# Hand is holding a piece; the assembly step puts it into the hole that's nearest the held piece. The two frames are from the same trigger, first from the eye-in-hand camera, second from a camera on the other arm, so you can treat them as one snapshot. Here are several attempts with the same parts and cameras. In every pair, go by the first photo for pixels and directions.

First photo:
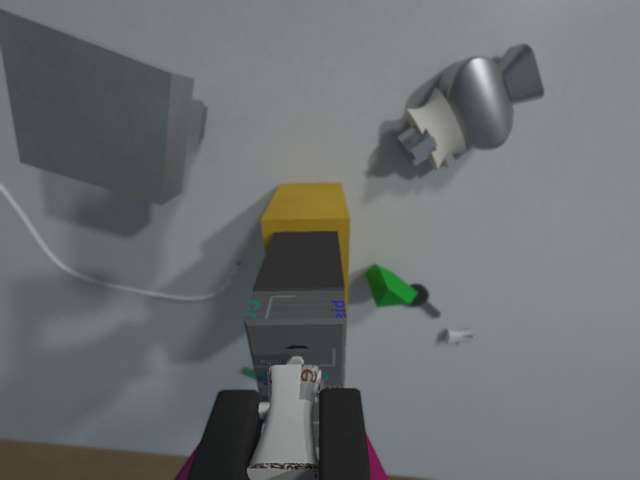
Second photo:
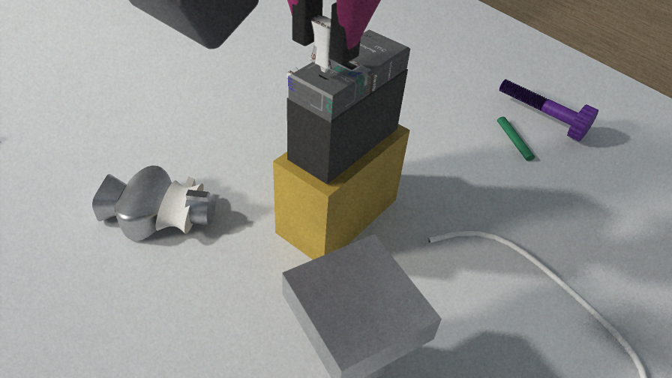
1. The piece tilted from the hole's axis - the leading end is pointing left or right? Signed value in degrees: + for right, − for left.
0.0
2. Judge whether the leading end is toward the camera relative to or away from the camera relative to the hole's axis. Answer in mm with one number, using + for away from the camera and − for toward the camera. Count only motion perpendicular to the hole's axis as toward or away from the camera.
0.0
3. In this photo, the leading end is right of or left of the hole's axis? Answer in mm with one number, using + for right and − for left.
0.0
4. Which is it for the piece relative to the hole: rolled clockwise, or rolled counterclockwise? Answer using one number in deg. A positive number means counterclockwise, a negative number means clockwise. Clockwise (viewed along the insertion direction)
0.0
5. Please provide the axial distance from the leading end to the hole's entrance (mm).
3.3 mm

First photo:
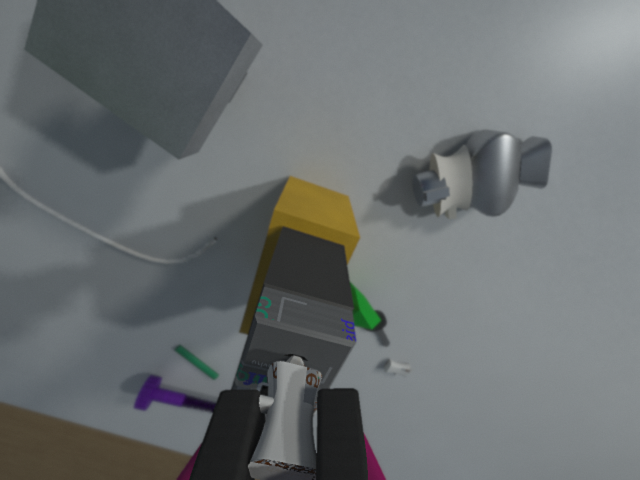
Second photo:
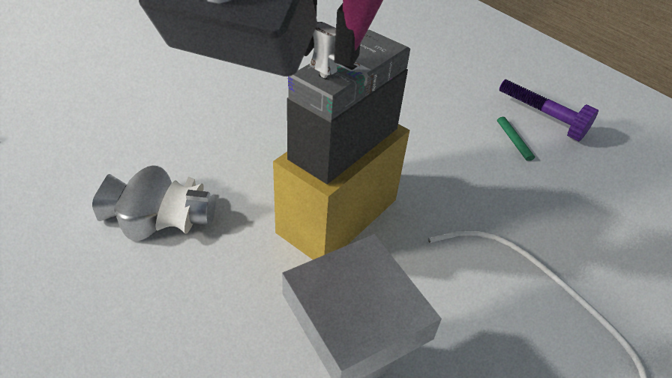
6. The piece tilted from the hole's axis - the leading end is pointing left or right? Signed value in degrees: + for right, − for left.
0.4
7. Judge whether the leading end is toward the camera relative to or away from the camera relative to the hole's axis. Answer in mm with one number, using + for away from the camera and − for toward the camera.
-0.1
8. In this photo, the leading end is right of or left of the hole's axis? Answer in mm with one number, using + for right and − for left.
0.0
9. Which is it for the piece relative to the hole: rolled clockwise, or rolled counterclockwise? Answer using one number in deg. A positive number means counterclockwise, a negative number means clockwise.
0.0
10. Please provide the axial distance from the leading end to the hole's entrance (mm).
0.2 mm

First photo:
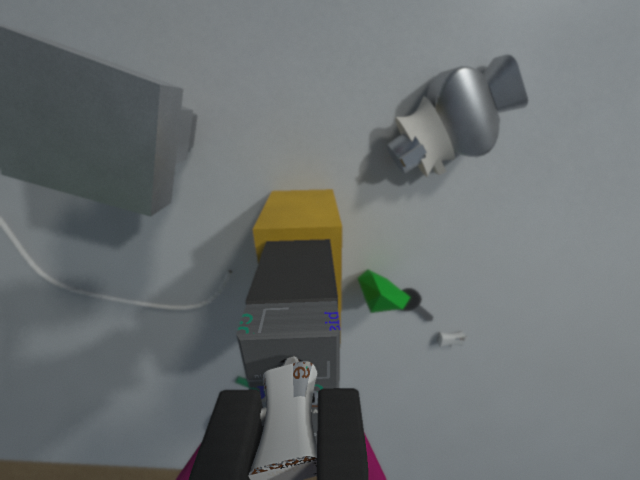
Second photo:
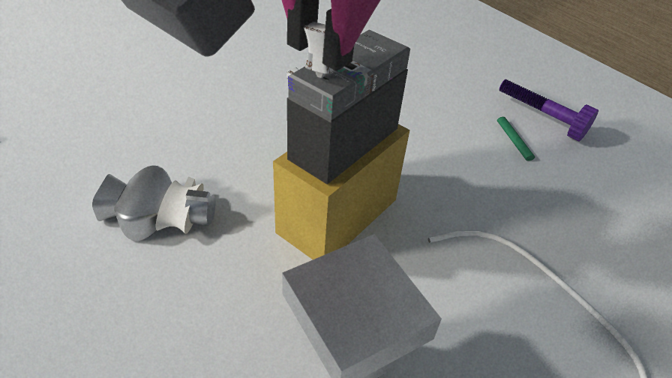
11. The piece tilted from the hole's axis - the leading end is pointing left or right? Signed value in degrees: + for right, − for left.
-2.5
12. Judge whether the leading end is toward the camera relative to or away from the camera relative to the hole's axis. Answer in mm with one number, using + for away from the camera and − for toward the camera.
-2.5
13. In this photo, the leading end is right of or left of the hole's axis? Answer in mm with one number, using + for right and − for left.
-0.2
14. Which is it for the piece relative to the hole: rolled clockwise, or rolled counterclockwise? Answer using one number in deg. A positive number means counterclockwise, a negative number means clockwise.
14.7
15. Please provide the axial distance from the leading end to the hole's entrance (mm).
1.1 mm
